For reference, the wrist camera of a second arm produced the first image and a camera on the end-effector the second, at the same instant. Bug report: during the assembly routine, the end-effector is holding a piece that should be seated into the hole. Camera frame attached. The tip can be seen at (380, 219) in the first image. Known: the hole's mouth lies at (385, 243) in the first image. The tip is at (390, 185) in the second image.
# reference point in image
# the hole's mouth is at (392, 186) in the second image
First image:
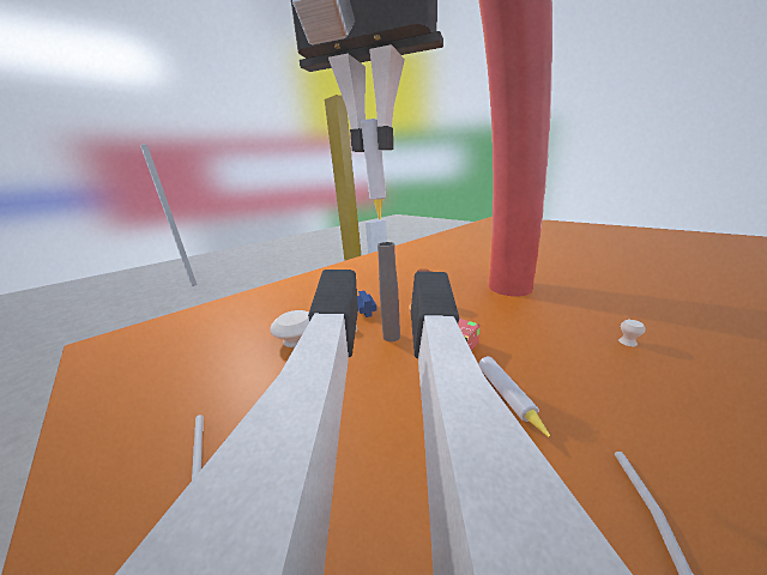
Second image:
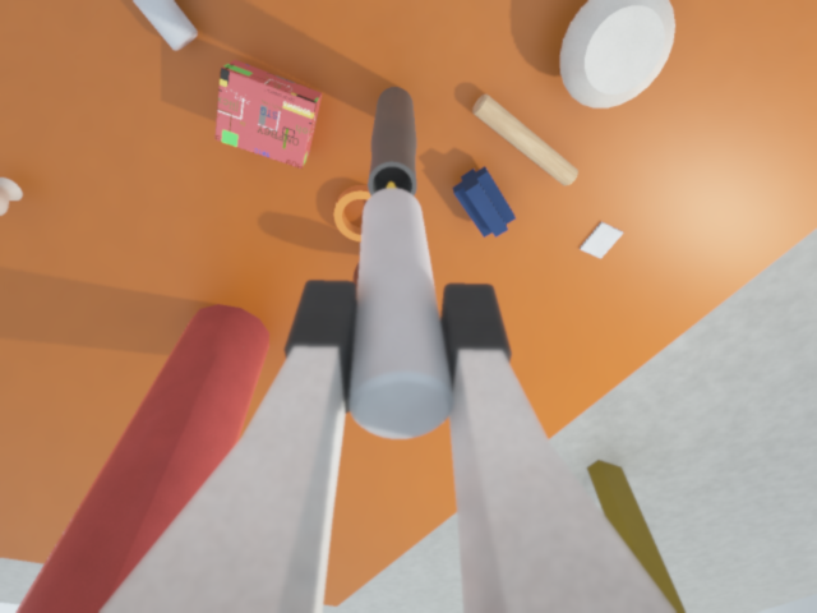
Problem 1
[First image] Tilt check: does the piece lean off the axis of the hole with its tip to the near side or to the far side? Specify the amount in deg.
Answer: Near side, 1 degree
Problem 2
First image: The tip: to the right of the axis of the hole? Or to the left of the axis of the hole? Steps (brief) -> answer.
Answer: Tip at (380, 219), hole at (385, 243)
Gap along the axis ≈ 28.4 mm
Pushed straight in, it lands at (381, 246)
Its miss has a component of 4.2 px left
Scale that way ≈ 0.93 px/mm
Offset = 4.2 / 0.93 = 4.5 mm
So: Left
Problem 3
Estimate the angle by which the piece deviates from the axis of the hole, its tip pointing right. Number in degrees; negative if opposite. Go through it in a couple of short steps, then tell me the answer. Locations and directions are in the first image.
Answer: Tip at (380, 219)
50 mm back along its center line: (374, 166)
If it were straight, that would be at (376, 166)
The difference has a component of 1.8 px left
At about 1.05 px/mm, that's 1.8 / 1.05 = 1.7 mm
Its rear end leans asin(1.7 / 50) = 2° that way, so its tip points right
So: 2
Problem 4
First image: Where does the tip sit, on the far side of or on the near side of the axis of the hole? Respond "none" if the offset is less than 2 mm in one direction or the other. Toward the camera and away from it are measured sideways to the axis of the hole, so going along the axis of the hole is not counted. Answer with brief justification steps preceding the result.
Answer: The first image: tip at (380, 219), hole at (385, 243)
The second image: tip at (390, 185), hole at (392, 186)
Let g be the gap along the axis, d the offset away from the first image's camera, and s the offset to the right in the first image
s ≈ -4.5 mm
In the first image it looks 24.7 mm out along the axis: 0.97 g + 0.24 d = 24.7
In the second image it looks -0.3 mm out along the axis: 0.39 g + 0.84 d + 0.37 s = -0.3
Solving: g = 28.3 mm, d = -11.5 mm
So: Near side
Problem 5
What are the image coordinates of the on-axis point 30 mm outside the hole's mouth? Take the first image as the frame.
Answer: (384, 216)
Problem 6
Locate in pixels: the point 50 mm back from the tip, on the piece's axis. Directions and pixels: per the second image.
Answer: (395, 273)
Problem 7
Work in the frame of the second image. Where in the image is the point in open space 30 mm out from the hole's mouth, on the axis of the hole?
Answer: (391, 222)
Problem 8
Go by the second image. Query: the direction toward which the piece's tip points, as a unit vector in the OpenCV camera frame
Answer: [-0.05, -0.63, 0.78]
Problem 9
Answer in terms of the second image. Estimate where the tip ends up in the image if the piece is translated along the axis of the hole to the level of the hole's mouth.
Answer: (392, 154)
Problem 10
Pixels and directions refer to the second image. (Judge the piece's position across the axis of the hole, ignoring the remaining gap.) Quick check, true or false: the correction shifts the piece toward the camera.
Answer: False
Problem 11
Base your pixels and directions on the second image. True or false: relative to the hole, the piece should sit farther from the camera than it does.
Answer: True
